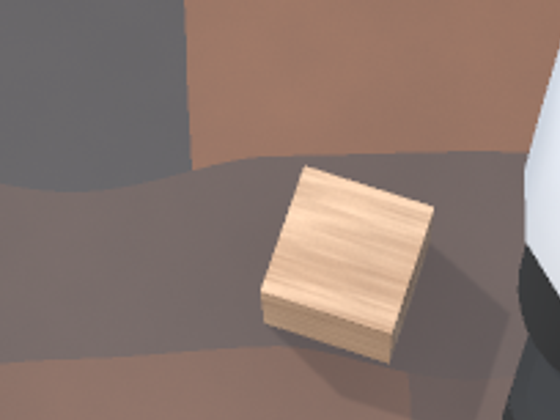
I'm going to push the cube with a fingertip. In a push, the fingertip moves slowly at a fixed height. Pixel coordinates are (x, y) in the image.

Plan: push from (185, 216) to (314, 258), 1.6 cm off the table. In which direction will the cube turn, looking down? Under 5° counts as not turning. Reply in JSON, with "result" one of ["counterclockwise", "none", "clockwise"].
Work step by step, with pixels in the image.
In the image, it goes mostly right.
The center of mass is at (347, 266).
The push's line passes through the center of mass.
Pushing right, through the center of mass, slides it with almost no turn.
Answer: {"result": "none"}
